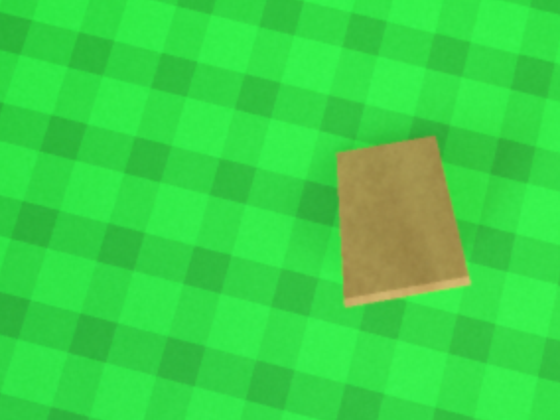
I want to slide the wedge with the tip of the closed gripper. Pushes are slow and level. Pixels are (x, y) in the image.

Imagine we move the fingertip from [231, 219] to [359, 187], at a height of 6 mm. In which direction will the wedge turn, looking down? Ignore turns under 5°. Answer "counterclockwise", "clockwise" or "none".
clockwise
